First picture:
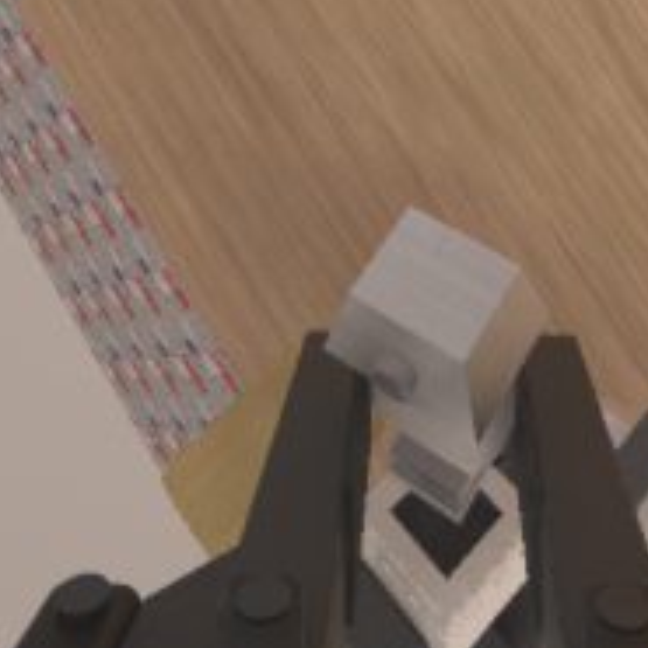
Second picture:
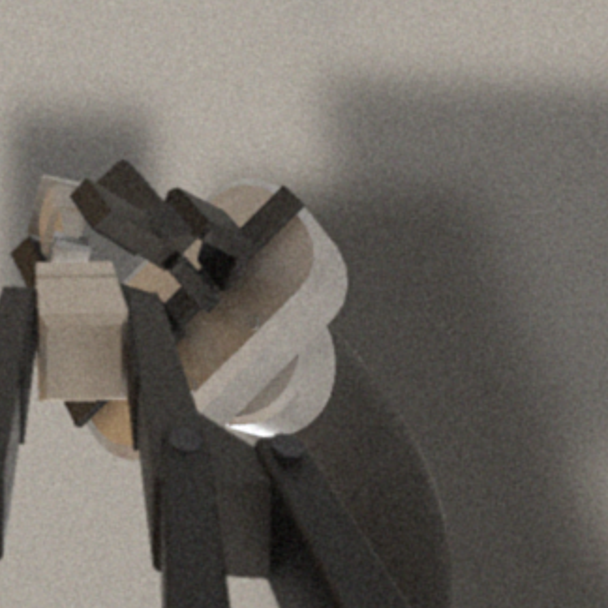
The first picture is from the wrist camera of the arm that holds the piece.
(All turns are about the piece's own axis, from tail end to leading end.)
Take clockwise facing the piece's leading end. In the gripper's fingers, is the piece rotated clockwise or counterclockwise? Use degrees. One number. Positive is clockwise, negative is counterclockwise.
-32

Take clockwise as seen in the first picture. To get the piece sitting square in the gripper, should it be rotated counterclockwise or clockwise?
counterclockwise

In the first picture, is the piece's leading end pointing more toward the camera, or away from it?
away
